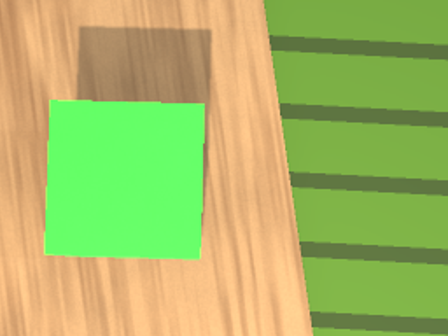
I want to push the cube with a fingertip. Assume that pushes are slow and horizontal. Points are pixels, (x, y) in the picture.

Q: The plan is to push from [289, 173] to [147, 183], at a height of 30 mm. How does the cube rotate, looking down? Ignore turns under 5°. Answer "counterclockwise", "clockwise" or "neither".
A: neither
